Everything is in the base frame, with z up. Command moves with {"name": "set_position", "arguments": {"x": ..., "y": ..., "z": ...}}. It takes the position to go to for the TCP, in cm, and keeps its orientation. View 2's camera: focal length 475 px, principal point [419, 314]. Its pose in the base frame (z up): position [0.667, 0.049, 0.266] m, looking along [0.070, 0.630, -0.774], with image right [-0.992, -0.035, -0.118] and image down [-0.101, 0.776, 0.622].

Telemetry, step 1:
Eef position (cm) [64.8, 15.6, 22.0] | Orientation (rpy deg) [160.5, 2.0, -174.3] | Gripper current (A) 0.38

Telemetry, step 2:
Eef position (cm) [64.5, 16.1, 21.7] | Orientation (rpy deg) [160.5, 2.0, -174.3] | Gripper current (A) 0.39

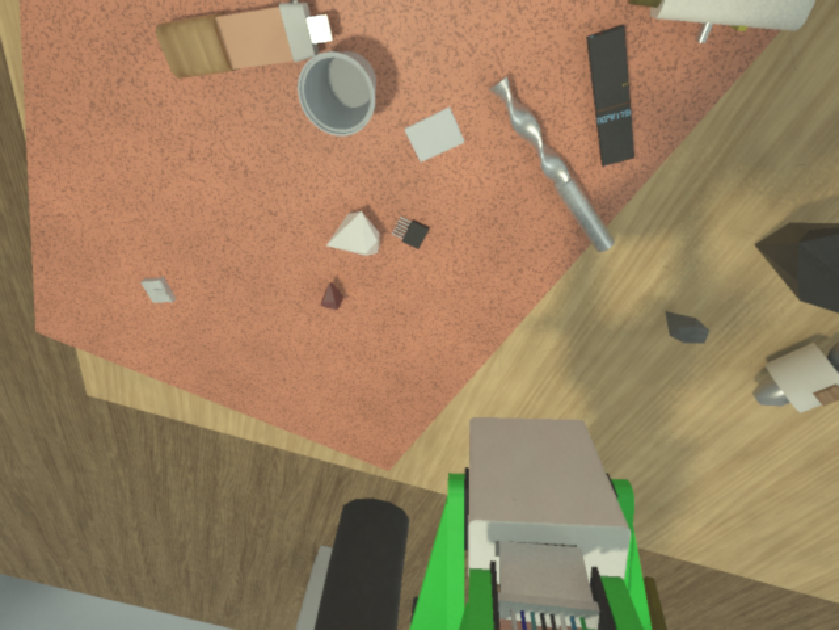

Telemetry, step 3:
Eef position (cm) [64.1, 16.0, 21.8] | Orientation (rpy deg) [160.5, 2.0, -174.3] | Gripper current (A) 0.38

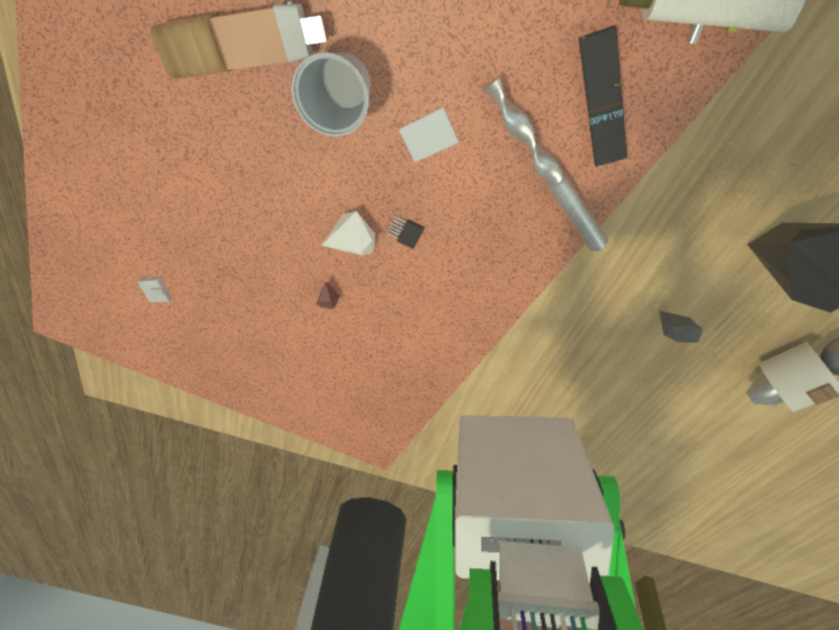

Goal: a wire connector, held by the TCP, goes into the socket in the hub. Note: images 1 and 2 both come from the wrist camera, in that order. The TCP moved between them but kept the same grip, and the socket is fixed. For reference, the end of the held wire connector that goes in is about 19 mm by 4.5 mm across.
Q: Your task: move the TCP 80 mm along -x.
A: {"name": "set_position", "arguments": {"x": 56.1, "y": 16.0, "z": 21.8}}

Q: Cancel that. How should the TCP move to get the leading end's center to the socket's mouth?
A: {"name": "set_position", "arguments": {"x": 64.5, "y": 16.2, "z": 21.7}}
